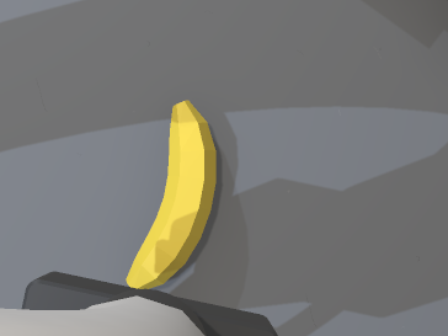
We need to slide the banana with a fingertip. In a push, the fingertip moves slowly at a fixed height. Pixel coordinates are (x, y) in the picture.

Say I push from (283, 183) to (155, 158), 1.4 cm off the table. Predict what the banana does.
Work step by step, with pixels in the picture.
In the picture, it goes mostly left.
The center of mass is at (180, 201).
The push's line passes above the center of mass.
Pushing left, above the center of mass, turns it counterclockwise.
Answer: It slides, and turns counterclockwise by about 40° (seen from above).
